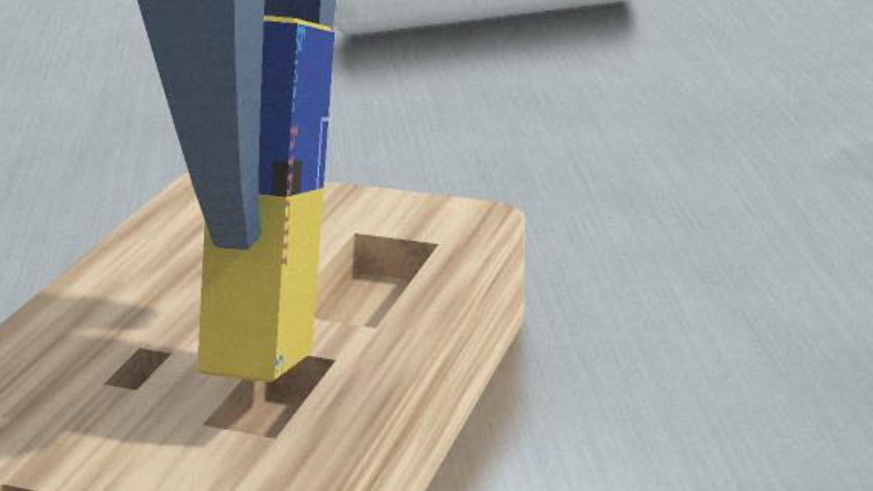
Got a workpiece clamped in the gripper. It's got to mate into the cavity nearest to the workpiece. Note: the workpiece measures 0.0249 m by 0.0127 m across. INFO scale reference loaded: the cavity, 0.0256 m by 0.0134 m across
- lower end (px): (257, 364)
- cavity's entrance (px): (271, 391)
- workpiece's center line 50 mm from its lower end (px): (276, 57)
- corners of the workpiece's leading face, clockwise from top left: (202, 374), (244, 348), (306, 356), (271, 382)
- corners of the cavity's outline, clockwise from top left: (267, 349), (336, 360), (275, 438), (202, 425)
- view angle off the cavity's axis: 58°
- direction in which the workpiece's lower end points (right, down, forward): [-0.09, 0.97, 0.23]
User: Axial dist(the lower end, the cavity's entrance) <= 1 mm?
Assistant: no
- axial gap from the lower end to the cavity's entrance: 8 mm
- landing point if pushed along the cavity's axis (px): (261, 402)
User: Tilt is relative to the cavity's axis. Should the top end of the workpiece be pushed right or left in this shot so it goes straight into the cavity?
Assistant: Left.
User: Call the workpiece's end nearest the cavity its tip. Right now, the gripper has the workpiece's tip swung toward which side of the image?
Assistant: Left
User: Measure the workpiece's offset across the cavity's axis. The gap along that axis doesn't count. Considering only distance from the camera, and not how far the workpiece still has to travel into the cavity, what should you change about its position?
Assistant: Move it farther from the camera
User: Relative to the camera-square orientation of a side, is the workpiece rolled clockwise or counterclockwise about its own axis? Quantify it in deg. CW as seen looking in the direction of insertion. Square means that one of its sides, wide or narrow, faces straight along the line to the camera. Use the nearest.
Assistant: clockwise, 15°
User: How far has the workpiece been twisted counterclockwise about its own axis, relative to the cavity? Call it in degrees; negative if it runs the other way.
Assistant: 10
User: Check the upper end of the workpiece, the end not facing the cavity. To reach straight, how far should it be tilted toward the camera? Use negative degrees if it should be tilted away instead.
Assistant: 19°
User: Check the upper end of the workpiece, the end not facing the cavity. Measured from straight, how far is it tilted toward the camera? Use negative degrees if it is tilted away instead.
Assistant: -19°
